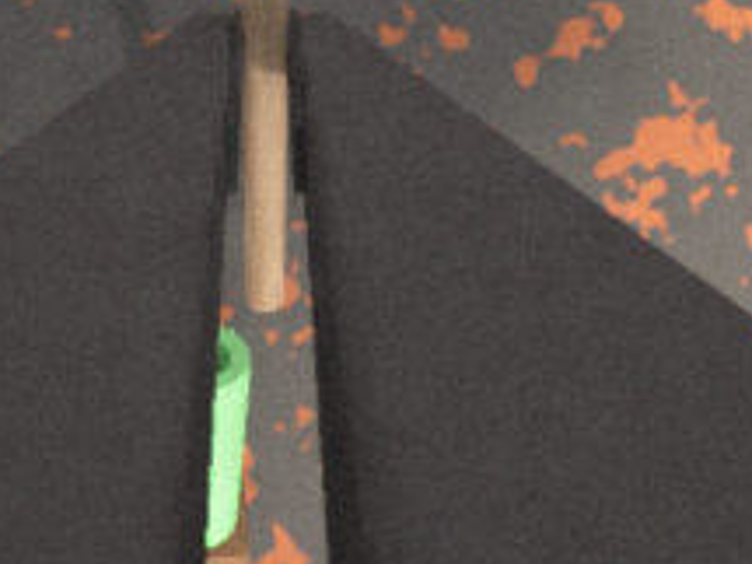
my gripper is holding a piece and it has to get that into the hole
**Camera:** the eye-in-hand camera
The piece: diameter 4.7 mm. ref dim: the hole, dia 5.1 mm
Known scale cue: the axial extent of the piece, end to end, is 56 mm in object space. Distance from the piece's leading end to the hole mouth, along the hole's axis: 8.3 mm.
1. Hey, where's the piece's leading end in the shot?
(264, 298)
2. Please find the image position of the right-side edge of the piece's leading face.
(283, 299)
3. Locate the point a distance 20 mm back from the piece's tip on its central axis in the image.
(264, 182)
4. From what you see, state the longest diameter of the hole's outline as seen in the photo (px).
41
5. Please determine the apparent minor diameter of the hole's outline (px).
35
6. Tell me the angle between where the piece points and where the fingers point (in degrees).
69
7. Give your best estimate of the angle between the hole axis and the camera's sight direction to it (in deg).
37
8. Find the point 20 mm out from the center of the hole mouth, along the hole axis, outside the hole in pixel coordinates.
(218, 243)
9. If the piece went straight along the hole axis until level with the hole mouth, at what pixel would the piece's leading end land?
(260, 343)
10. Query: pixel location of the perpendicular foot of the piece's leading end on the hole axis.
(214, 311)
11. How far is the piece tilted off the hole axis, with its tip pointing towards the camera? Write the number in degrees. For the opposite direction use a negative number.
-2
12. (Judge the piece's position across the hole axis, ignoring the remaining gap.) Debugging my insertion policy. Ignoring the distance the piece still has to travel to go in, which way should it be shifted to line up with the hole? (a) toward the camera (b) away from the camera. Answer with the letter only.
a
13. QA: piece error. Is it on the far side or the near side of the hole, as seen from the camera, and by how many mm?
Far side, 2.7 mm
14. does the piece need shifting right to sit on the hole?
no
